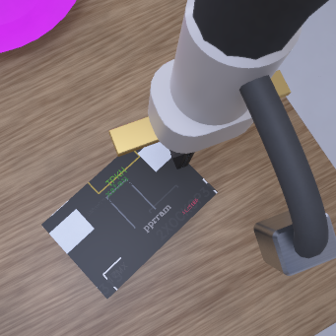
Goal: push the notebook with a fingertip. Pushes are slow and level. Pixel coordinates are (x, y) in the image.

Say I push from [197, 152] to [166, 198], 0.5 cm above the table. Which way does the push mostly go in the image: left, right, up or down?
down

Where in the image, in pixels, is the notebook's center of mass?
[130, 209]

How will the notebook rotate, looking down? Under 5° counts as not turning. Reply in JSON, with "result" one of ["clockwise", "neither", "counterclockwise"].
{"result": "clockwise"}
